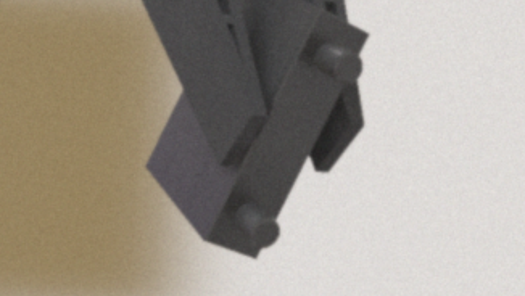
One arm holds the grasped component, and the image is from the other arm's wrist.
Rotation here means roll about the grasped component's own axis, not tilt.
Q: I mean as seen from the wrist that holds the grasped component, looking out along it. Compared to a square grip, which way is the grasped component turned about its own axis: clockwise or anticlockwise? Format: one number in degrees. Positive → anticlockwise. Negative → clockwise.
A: 16

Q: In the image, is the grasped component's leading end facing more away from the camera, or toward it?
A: toward
